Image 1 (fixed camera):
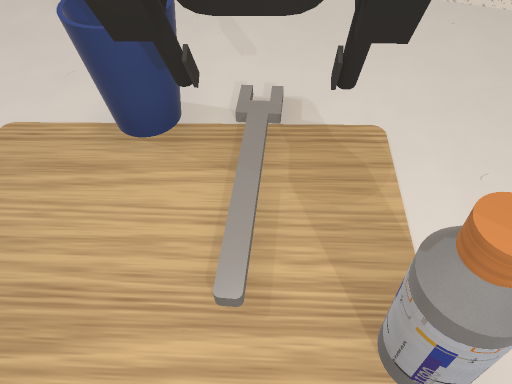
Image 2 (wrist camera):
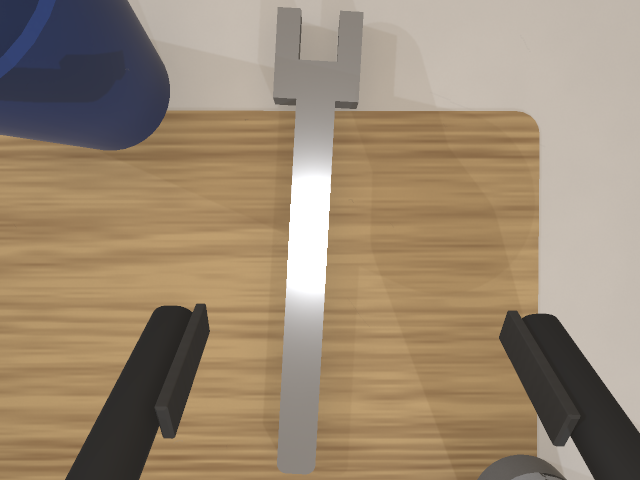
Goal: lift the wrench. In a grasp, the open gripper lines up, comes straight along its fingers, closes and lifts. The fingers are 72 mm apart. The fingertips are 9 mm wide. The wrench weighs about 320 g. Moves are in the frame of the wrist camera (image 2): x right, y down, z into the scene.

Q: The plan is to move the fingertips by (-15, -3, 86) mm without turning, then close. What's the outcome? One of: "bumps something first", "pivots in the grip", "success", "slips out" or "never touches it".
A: success

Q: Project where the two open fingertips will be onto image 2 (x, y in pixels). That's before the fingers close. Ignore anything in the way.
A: (225, 275) and (384, 278)

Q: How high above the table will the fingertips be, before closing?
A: 8 mm

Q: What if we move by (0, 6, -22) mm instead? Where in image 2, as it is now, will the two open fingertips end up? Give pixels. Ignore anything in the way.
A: (176, 368) and (553, 376)

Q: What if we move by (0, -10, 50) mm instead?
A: (245, 265) and (442, 269)

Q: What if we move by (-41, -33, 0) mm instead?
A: (40, 181) and (335, 188)
